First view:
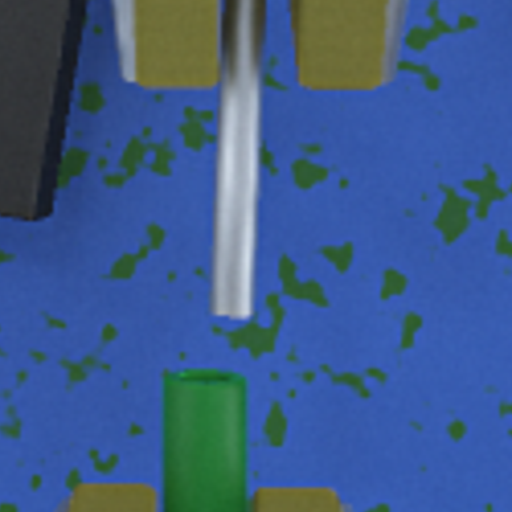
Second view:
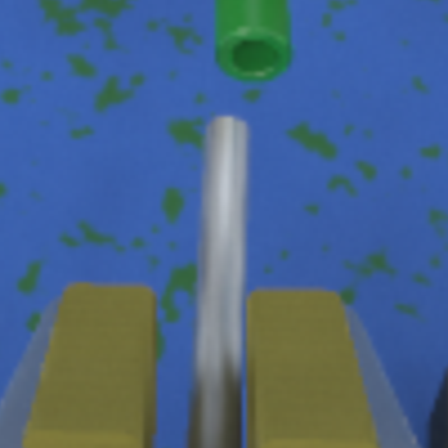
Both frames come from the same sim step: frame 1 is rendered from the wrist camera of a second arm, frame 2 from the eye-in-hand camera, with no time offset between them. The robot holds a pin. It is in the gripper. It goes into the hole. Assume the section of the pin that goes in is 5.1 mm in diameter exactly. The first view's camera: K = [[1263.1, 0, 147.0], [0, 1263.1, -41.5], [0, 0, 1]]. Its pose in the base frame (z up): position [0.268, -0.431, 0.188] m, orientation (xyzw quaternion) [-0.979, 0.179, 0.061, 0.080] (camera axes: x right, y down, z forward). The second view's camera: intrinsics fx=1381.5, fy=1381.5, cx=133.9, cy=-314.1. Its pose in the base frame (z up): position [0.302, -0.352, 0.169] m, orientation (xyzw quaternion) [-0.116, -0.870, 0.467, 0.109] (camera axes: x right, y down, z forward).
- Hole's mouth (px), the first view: (205, 376)
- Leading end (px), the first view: (231, 312)
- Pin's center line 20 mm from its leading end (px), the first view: (239, 133)
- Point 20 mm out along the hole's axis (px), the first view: (205, 187)
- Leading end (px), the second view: (227, 131)
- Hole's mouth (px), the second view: (253, 58)
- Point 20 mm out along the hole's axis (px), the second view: (258, 205)
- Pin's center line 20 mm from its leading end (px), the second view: (220, 288)
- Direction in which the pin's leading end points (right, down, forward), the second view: [0.09, -0.52, 0.85]
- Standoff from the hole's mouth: 5.8 mm
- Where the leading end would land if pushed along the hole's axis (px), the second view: (227, 92)
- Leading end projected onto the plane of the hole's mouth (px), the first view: (231, 366)
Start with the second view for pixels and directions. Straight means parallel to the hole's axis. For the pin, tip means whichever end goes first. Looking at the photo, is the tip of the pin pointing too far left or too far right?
It's pointing too far right.
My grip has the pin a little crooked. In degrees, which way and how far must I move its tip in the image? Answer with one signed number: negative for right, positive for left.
3°
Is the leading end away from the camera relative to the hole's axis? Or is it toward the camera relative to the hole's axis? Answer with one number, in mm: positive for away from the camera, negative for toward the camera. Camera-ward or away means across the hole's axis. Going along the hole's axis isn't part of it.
5.7
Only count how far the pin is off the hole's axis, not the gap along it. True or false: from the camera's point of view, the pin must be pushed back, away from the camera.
False
